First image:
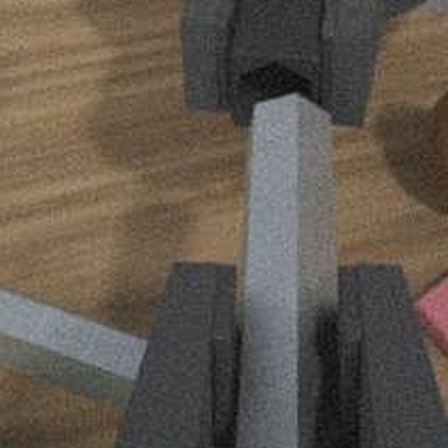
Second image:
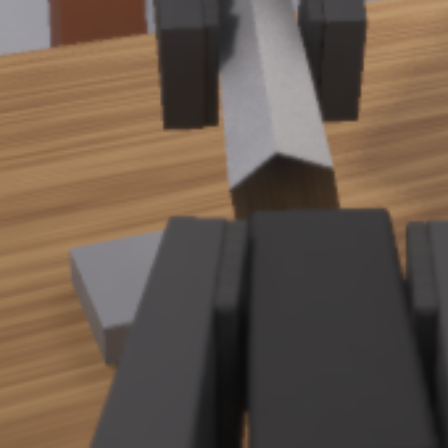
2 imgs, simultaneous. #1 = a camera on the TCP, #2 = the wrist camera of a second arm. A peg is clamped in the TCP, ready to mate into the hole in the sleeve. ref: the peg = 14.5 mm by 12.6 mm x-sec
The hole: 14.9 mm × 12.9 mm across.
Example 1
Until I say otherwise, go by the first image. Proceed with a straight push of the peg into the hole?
No. Tilt the peg's back end 3 deg left, pivoting on its leading end. Turn it 10 deg counterclockwise, as seen from its back end. Move the peg 3 mm left and 3 mm to the far side. Then guide it straight in.
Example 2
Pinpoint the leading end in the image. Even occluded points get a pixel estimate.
(288, 125)
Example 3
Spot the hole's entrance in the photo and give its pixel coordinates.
(274, 93)
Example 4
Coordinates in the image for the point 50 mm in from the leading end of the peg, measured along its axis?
(286, 419)
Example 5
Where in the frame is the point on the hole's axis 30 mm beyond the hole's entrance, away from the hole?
(258, 230)
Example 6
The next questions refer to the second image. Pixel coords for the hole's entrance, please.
(318, 278)
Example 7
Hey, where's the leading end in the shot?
(286, 205)
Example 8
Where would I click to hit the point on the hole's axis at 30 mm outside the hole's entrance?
(305, 141)
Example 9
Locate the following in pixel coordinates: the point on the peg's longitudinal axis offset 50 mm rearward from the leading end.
(257, 30)
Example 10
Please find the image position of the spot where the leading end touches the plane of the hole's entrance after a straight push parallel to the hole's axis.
(289, 258)
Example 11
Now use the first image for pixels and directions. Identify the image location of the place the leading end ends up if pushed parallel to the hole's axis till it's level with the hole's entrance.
(292, 83)
